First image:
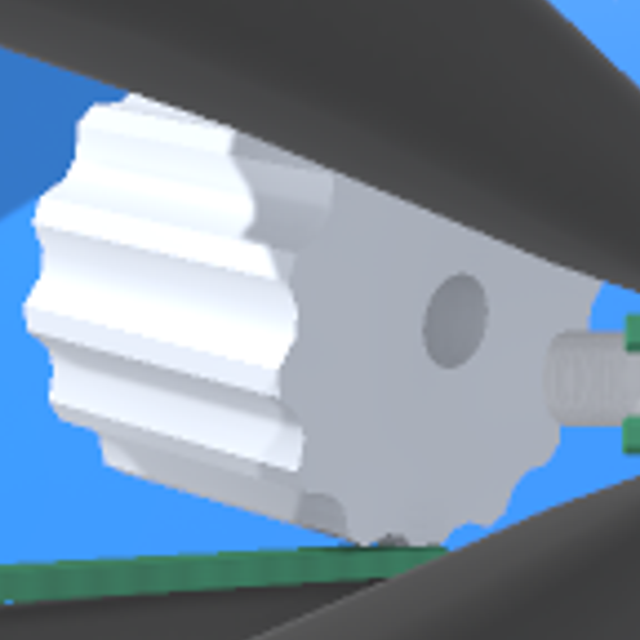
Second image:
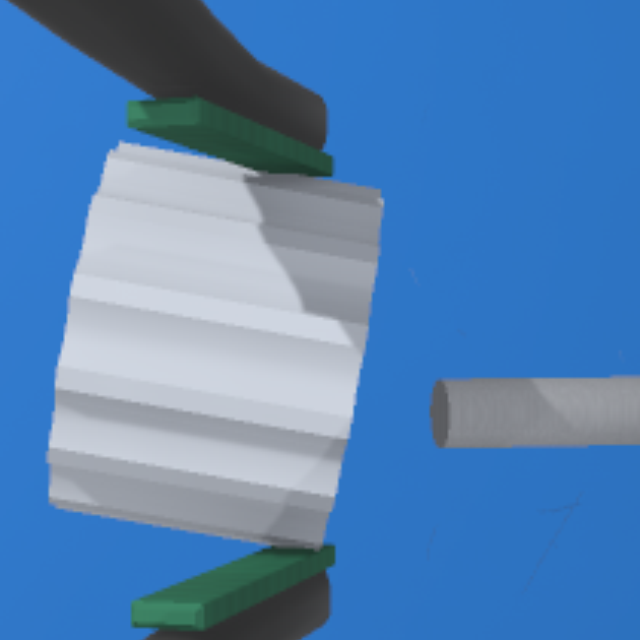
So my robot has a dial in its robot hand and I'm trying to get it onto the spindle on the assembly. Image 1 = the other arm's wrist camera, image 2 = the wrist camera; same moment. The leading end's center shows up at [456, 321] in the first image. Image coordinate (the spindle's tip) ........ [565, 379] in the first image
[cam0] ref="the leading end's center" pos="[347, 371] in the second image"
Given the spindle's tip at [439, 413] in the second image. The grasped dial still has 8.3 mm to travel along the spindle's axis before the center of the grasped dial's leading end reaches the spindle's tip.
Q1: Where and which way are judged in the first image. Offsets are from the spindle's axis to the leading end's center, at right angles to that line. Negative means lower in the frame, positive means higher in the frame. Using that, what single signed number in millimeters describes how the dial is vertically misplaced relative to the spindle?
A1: +3.8 mm
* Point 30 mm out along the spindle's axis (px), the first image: [185, 375]
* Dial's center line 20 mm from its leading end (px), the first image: [241, 271]
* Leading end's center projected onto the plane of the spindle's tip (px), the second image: [439, 370]
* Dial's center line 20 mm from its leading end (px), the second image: [121, 331]
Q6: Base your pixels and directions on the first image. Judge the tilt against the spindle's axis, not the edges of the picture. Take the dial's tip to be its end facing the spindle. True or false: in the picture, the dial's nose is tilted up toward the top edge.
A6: False
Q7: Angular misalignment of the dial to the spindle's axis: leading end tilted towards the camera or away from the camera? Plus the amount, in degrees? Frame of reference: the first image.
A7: Towards, 8.9 degrees
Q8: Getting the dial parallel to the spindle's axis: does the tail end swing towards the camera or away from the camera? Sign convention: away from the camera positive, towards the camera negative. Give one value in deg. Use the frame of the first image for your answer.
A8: -8.9
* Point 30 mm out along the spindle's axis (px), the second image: [97, 419]
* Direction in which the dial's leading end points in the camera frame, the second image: [0.98, 0.18, 0.03]
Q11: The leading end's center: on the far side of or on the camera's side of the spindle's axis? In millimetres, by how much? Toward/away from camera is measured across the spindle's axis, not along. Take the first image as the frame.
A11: Far side, 0.1 mm
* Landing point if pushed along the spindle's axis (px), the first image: [566, 321]
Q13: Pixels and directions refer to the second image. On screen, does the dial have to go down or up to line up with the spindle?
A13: Down
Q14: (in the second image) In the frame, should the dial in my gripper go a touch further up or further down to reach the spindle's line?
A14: down
